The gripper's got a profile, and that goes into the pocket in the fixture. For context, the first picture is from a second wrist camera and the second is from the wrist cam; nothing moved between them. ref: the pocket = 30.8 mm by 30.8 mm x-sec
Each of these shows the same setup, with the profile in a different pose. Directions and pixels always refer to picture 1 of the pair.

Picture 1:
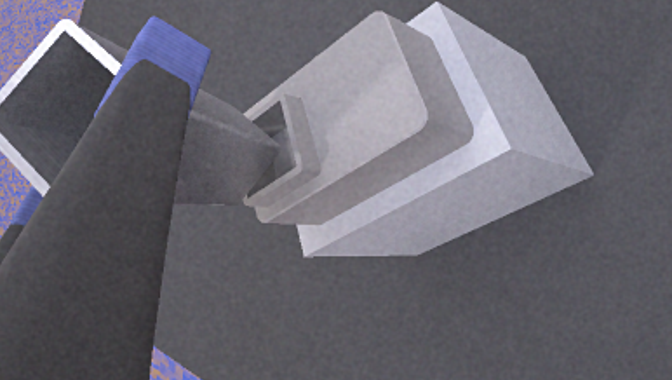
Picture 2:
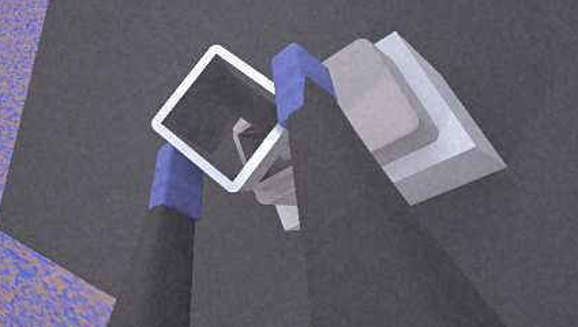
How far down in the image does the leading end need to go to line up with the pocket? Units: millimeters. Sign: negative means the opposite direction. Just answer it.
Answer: -4.2

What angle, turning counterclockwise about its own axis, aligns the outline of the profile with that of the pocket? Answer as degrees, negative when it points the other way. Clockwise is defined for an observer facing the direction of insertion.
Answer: -29

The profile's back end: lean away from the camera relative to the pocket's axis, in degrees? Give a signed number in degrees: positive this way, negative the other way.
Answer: -33
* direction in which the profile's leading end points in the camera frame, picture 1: [0.19, 0.26, 0.95]

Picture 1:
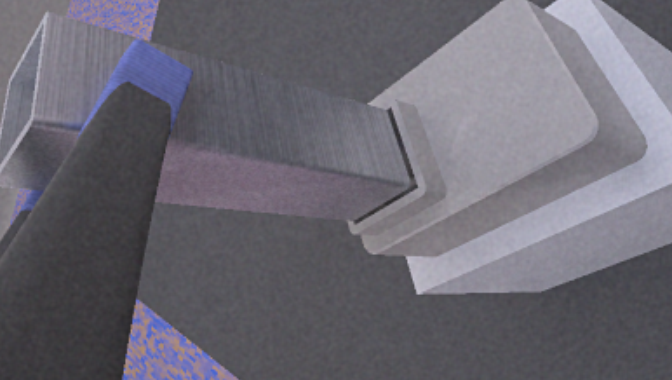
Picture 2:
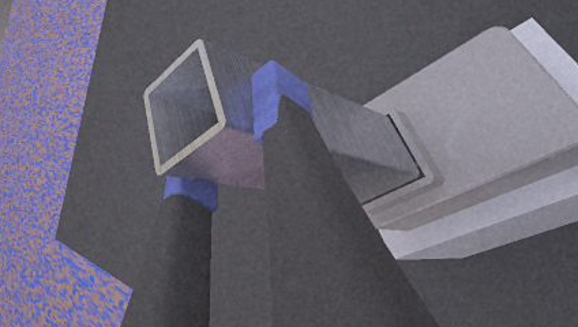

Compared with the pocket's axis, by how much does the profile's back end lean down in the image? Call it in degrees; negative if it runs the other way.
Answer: 0

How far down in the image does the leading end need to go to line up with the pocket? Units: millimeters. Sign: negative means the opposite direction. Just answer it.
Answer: 0.0

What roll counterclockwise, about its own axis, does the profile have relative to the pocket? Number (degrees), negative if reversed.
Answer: 0

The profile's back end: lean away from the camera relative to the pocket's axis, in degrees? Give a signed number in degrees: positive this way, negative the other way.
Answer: 0
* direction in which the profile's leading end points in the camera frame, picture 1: [0.76, 0.26, 0.59]

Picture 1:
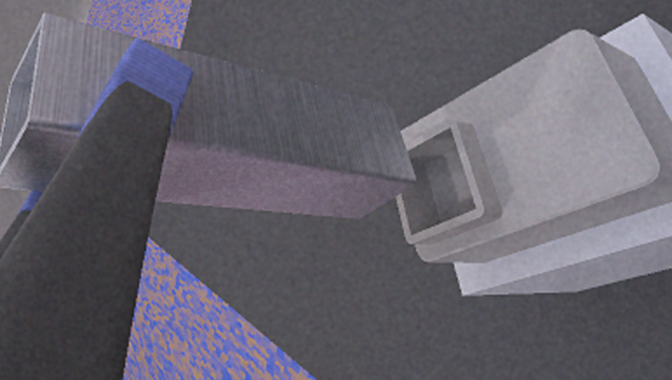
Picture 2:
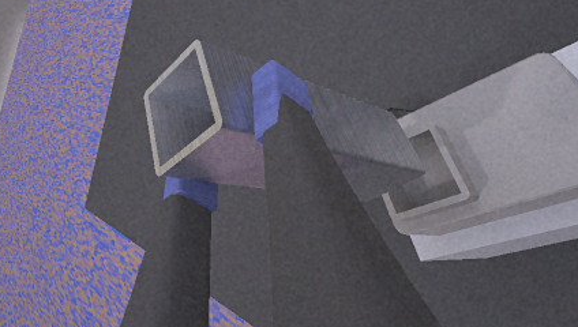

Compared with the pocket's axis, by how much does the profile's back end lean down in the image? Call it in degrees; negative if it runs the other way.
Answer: 0

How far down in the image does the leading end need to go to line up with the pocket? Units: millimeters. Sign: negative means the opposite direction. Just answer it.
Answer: 3.6

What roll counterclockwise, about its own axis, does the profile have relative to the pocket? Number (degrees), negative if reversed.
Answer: 5

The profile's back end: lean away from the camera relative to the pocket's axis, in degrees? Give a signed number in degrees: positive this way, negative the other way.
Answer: 0
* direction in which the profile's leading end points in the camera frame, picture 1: [0.78, 0.24, 0.57]

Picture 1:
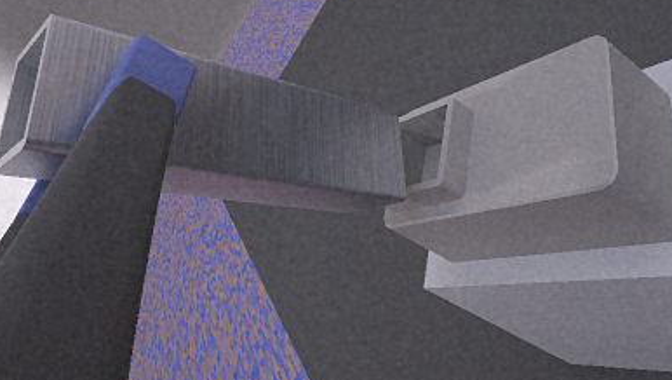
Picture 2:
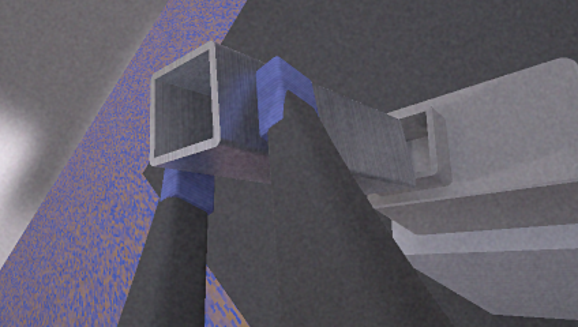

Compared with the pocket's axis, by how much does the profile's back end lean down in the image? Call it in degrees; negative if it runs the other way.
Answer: 13

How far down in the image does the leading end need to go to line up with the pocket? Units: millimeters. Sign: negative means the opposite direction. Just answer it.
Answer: -12.6

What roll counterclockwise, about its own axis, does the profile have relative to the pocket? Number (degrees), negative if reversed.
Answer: 1

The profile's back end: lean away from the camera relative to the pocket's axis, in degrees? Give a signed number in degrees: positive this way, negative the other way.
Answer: -17
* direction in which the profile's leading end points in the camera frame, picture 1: [0.76, 0.26, 0.59]

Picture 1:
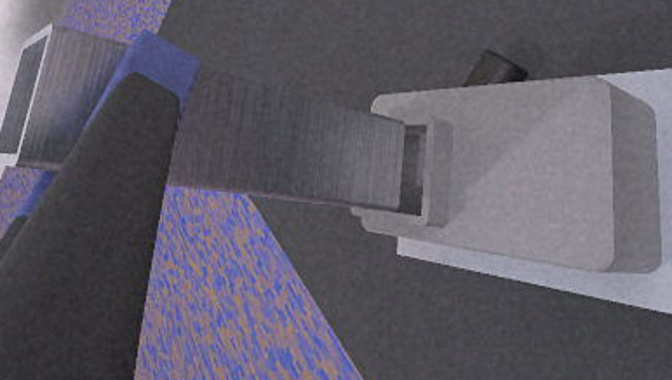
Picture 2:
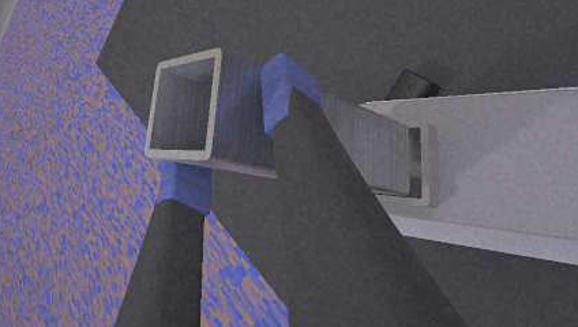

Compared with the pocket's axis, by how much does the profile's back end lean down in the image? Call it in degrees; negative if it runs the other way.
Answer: 0

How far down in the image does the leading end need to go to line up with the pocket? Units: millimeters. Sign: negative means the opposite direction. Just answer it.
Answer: -0.2

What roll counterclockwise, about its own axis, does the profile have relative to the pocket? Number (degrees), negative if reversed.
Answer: 0

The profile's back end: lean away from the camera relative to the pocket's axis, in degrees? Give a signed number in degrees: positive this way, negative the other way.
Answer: 0
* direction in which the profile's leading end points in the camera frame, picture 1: [0.76, 0.26, 0.59]
